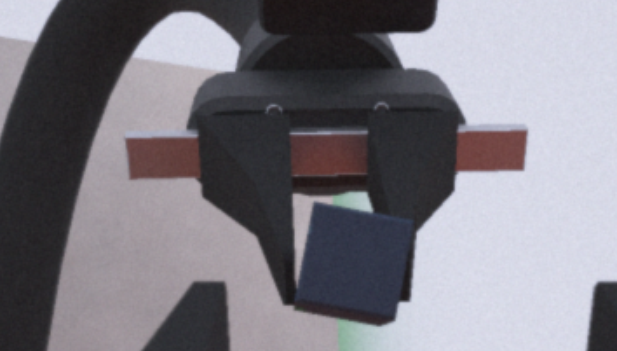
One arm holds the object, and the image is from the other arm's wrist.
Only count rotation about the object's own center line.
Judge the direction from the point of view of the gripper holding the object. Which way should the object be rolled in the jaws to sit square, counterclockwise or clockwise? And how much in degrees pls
clockwise, 12 degrees
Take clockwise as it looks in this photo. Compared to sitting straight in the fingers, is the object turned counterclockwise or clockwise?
clockwise
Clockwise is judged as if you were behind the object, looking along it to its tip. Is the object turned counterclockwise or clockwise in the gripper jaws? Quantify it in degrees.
counterclockwise, 12 degrees
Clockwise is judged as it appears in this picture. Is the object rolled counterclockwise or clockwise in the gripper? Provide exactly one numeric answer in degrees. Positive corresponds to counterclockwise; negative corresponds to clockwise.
-12
